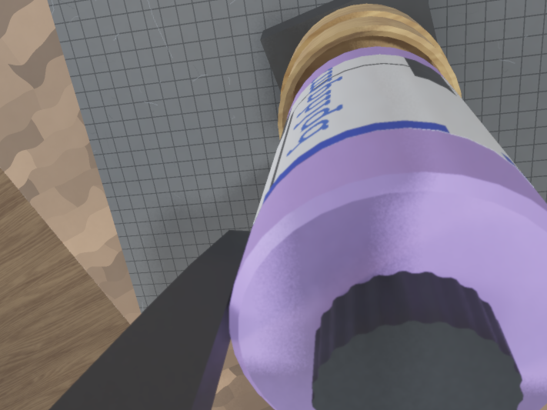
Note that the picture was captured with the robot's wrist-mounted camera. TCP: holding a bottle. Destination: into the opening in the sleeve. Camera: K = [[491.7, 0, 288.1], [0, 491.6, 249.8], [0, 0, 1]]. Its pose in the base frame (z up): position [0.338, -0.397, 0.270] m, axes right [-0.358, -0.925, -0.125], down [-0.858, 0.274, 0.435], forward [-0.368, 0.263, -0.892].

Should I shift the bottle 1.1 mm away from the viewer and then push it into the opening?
Yes. It's already straight, so go ahead.
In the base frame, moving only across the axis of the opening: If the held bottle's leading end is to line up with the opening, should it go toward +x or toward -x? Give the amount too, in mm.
-x, 1.1 mm
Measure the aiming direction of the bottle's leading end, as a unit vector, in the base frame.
[0.10, 0.00, -0.99]
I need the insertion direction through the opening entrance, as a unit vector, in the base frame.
[0.10, 0.00, -1.00]
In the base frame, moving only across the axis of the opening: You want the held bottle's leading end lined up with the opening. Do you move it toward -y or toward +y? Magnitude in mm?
+y, 0.5 mm
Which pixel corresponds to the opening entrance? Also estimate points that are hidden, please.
(368, 124)
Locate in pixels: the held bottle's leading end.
(371, 137)
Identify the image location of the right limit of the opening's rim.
(452, 106)
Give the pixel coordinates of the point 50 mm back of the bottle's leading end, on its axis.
(380, 196)
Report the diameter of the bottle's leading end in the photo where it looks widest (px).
164 px
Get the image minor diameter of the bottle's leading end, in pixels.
153 px
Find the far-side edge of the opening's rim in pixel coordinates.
(380, 196)
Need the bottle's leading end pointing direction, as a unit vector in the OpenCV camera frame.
[0.09, -0.52, 0.85]
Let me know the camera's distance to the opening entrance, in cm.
20.2 cm
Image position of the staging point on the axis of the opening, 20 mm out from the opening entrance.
(370, 140)
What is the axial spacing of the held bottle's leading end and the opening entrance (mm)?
19.2 mm
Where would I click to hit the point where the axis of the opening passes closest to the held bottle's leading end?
(370, 140)
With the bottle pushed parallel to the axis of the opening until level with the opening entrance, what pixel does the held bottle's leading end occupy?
(368, 121)
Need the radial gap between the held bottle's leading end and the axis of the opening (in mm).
1.2 mm
